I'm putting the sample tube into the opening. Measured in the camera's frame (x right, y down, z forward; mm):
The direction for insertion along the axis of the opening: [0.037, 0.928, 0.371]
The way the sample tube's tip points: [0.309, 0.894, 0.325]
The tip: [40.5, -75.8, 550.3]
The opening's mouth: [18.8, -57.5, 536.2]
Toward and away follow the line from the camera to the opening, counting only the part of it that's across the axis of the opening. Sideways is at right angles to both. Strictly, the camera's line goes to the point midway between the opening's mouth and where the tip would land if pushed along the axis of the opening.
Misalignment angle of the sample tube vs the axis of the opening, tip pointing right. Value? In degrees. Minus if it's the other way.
+16.0
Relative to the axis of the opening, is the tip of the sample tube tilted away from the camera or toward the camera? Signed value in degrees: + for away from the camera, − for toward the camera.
-1.0
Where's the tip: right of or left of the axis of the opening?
Right
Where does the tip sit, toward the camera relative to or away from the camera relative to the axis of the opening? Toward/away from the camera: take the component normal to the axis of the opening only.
Away
